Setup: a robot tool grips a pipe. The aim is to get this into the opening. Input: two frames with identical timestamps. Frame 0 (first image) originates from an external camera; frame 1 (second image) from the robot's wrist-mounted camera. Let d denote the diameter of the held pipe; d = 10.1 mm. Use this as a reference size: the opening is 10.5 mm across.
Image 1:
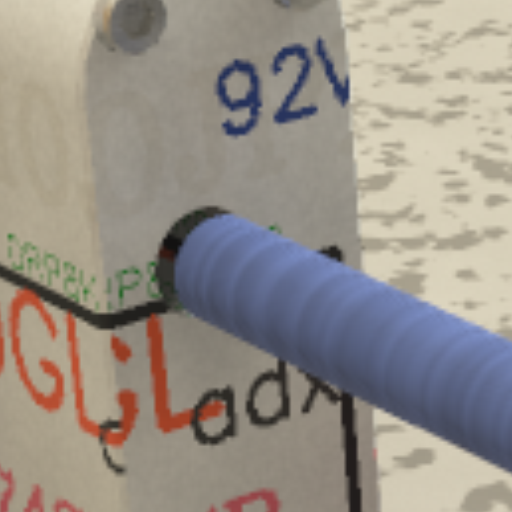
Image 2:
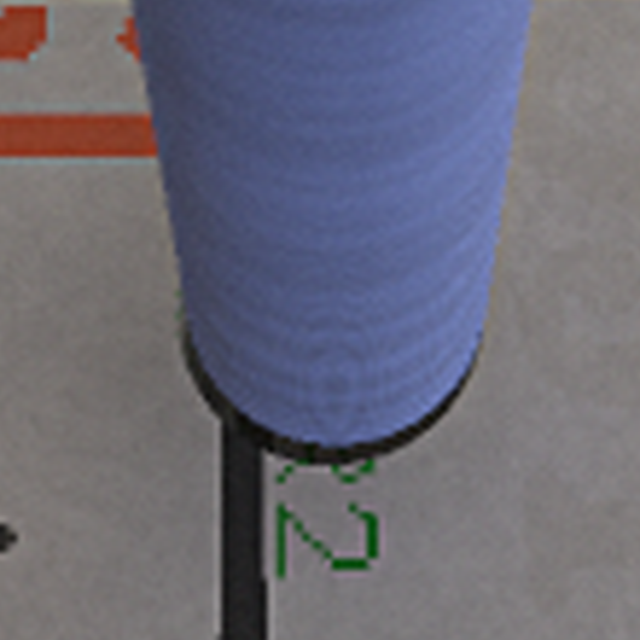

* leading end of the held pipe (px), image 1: [220, 268]
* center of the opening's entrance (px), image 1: [204, 262]
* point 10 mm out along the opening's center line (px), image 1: [266, 292]
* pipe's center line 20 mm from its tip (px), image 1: [349, 330]
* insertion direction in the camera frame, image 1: [-0.67, -0.35, 0.66]
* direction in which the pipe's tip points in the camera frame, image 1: [-0.67, -0.35, 0.65]
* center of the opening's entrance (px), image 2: [329, 307]
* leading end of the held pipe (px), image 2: [335, 290]
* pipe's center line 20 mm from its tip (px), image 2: [333, 149]
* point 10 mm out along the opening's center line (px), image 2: [329, 242]
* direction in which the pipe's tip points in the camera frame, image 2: [0.01, 0.42, 0.91]
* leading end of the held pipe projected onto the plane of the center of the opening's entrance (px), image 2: [335, 306]
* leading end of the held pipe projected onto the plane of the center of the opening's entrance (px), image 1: [203, 260]
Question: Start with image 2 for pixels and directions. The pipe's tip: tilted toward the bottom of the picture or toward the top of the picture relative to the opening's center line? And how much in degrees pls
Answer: 0°
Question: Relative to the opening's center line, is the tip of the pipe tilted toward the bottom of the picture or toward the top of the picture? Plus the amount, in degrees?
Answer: 0°
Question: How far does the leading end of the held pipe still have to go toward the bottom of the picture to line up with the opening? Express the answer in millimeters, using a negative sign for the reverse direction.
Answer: 0.0
